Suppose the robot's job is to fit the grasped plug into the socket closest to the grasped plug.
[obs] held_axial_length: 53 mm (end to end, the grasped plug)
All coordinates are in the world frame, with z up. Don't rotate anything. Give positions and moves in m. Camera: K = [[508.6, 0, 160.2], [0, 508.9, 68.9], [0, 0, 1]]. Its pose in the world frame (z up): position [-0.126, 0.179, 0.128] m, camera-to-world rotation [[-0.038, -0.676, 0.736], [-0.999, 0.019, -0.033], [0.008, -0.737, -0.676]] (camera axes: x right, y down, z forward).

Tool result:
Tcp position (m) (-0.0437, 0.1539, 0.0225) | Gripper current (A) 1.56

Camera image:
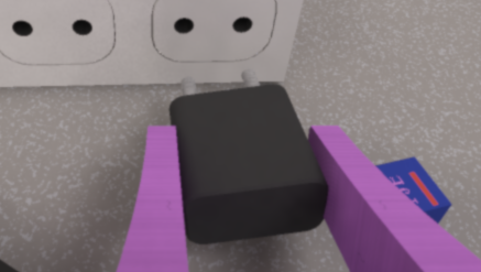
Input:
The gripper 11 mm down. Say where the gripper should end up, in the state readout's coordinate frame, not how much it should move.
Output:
(-0.0437, 0.1539, 0.0115)

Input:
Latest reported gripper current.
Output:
1.56 A
